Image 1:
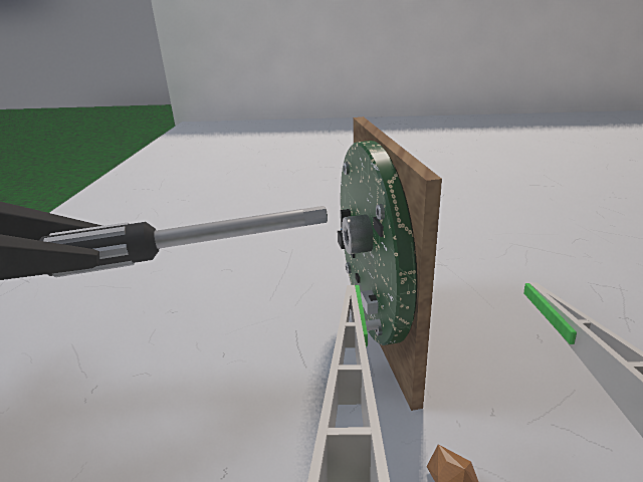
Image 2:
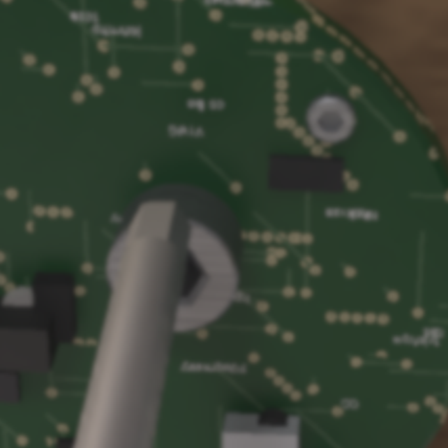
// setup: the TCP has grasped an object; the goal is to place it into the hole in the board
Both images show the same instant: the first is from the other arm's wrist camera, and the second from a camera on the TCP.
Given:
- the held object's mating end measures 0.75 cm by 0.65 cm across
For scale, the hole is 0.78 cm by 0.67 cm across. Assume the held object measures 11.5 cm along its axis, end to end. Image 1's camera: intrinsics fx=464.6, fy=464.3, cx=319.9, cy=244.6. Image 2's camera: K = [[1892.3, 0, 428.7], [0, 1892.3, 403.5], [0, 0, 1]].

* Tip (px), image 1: (326, 214)
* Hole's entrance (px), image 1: (346, 235)
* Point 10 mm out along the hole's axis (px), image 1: (324, 238)
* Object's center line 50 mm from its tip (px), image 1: (208, 231)
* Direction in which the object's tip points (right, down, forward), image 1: [0.97, -0.16, 0.16]
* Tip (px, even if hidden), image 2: (161, 224)
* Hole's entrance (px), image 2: (171, 276)
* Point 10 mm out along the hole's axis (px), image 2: (162, 315)
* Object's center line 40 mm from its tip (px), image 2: (122, 406)
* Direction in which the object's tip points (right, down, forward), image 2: [-0.02, -0.55, 0.84]
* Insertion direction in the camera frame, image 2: [0.00, -0.53, 0.85]
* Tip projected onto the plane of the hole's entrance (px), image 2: (169, 193)
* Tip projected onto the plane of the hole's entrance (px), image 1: (345, 211)
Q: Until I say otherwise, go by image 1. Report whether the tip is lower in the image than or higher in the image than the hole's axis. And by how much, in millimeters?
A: Higher, 11 mm
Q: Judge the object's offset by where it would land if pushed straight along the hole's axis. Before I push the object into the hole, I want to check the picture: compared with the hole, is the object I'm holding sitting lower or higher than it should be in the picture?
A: higher
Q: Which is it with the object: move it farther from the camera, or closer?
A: Move it farther from the camera, 5 mm.
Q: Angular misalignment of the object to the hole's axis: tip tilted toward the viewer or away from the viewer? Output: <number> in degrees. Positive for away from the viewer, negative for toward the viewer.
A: 0
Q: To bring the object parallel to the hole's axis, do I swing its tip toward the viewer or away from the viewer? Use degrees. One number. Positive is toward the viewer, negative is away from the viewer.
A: 0
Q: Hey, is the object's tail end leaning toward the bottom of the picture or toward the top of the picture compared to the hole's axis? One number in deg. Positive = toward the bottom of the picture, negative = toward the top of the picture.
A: +1
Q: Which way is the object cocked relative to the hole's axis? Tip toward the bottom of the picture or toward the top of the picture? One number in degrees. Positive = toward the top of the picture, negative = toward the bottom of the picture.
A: +1
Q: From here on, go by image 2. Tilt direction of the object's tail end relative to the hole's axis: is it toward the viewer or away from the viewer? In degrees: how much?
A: Away, 1 deg
